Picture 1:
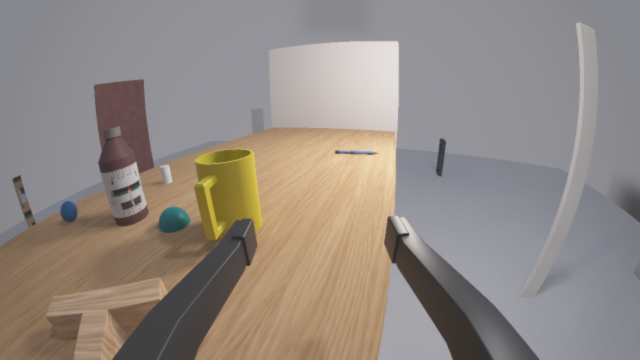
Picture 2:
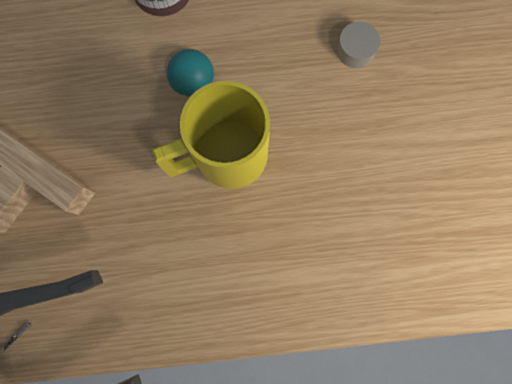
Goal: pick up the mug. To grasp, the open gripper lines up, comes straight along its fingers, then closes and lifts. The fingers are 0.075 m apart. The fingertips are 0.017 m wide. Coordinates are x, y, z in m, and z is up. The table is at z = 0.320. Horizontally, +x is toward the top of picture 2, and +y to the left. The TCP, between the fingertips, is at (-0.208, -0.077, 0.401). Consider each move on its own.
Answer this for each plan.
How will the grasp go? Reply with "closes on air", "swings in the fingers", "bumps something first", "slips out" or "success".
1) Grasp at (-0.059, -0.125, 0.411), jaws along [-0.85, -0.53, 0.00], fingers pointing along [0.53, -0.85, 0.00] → slips out
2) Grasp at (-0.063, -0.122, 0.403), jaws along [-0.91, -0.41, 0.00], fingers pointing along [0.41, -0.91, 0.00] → success
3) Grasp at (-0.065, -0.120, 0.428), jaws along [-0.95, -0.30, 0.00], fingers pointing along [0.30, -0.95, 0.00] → closes on air
